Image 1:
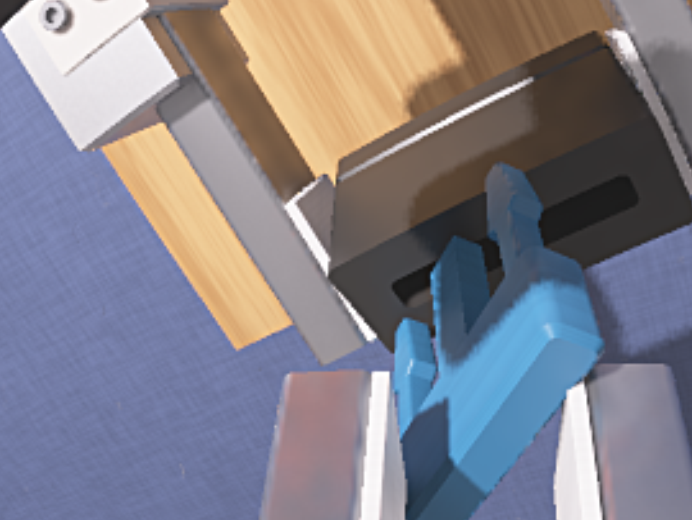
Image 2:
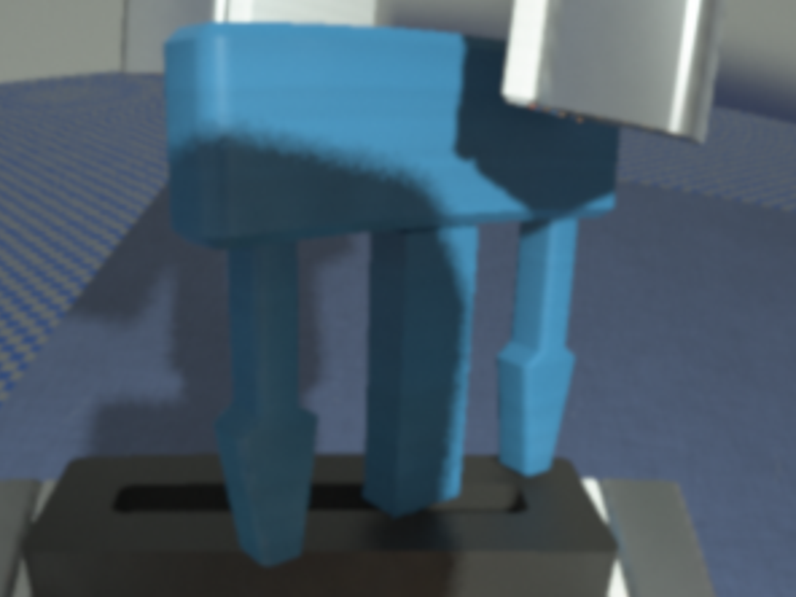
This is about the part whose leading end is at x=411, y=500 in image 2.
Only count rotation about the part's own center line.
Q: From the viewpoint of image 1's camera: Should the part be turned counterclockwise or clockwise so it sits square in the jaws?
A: counterclockwise
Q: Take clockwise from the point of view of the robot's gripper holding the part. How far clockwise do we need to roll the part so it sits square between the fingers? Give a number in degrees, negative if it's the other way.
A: -29
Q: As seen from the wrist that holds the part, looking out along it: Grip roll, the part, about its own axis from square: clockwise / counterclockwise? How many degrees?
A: 29° clockwise
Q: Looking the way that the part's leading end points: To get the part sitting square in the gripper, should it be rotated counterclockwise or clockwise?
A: counterclockwise
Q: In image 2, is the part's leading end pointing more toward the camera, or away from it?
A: away
